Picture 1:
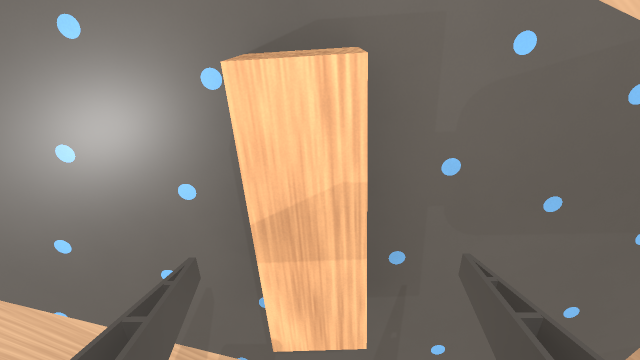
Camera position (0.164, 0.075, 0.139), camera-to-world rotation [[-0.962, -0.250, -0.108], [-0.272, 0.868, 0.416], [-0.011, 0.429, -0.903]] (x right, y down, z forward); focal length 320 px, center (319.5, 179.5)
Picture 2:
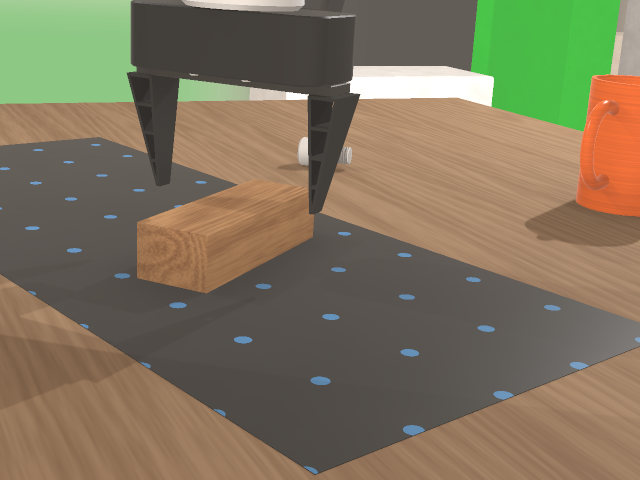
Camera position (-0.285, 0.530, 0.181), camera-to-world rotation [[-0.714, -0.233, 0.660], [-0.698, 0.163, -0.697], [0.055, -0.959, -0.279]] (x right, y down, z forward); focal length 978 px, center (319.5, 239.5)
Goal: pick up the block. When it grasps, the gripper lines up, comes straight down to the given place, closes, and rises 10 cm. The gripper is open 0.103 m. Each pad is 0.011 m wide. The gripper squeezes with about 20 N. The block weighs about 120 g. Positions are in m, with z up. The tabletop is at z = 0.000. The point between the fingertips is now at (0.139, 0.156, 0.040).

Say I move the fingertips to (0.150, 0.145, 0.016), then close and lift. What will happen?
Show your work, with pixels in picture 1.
Open fingertips: (195, 207) and (428, 202)
Their height above the table: 0.016 m
Way in: clear.
The fingers overlap it by 0.017 m from their tips.
Width at the pads: 0.045 m
Once gripped, the pads press on it head-on.
Weight: about 120 g
Center of mass: (311, 215), 0.005 m horizontally from the middle of where it's gripped
The pads can hold that.
Answer: It's held firmly, and lifts cleanly.

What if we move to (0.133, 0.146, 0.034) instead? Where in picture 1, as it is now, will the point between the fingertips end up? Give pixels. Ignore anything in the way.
(351, 239)

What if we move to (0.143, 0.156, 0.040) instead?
(318, 263)

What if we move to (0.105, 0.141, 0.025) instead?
(415, 233)
